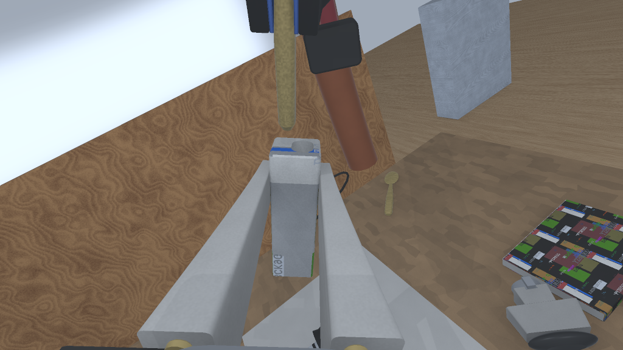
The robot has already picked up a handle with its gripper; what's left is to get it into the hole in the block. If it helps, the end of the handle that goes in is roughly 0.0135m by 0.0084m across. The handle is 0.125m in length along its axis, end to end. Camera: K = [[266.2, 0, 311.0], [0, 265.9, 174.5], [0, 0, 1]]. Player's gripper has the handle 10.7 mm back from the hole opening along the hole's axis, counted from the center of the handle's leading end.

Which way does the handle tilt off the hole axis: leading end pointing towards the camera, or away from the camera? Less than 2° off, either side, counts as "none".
Away
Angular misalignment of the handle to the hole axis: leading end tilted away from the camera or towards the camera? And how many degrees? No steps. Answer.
Away, 17°
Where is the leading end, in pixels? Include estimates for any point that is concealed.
[287, 126]
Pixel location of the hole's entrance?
[302, 146]
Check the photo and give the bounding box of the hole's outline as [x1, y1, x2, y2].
[291, 140, 313, 152]
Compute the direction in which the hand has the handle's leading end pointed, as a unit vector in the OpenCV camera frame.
[-0.04, 0.71, 0.71]
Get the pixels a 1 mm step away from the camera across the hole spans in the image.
0.7
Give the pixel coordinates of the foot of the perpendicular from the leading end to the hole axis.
[303, 127]
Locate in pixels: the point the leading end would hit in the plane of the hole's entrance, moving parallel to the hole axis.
[287, 145]
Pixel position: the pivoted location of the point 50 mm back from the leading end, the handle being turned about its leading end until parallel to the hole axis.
[288, 13]
